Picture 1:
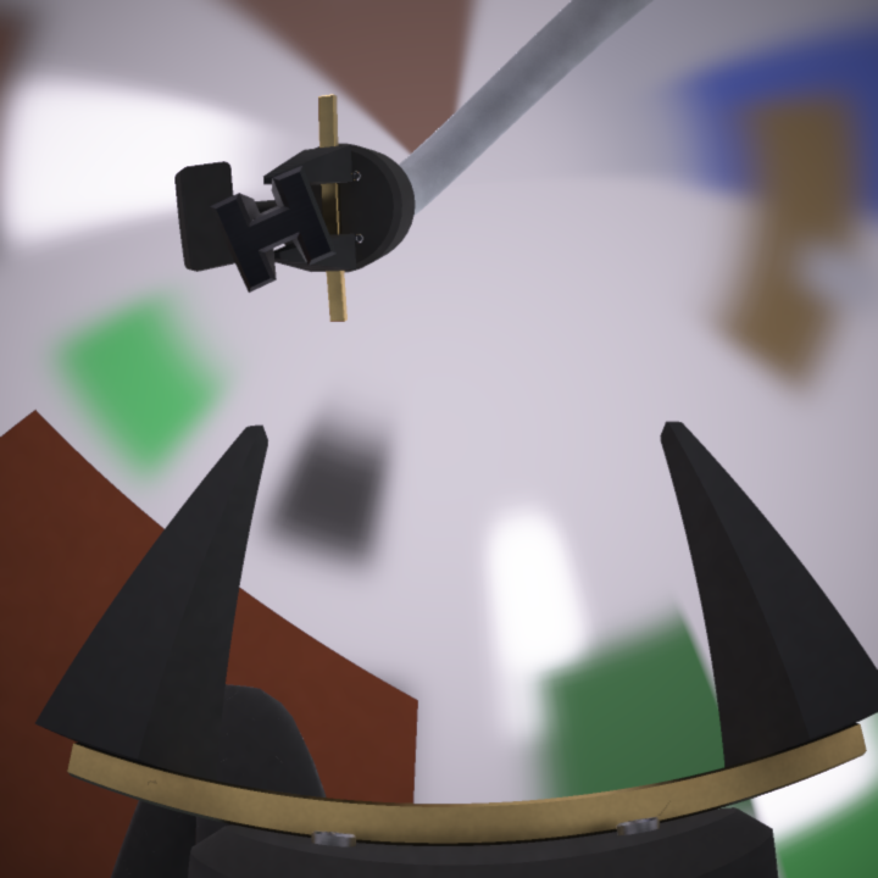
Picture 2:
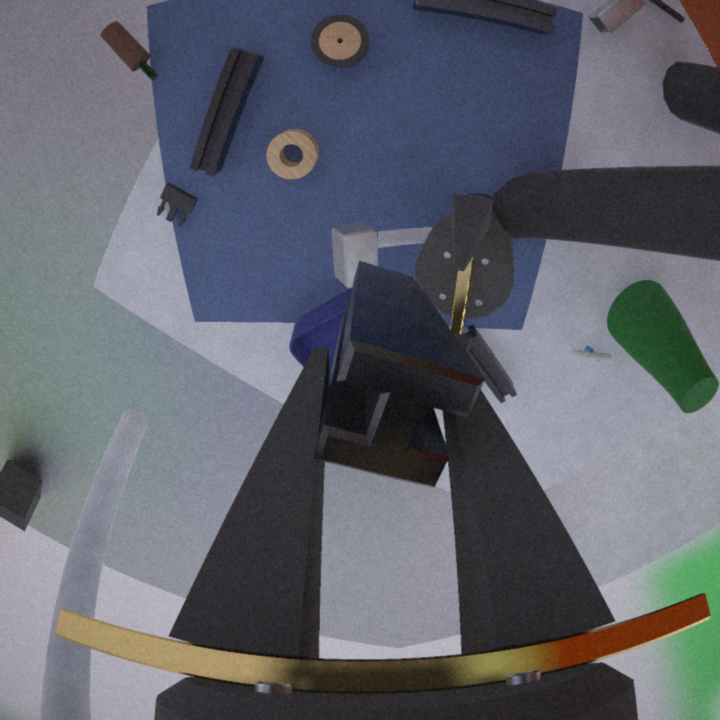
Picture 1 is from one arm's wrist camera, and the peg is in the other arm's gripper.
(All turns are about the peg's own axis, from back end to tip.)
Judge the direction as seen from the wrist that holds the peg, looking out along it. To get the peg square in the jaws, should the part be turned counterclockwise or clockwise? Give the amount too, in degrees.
Counterclockwise, 18 deg
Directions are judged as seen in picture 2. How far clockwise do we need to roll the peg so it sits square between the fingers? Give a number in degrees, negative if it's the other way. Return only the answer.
-18
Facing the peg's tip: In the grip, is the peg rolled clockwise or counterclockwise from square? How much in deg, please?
Counterclockwise, 18 deg
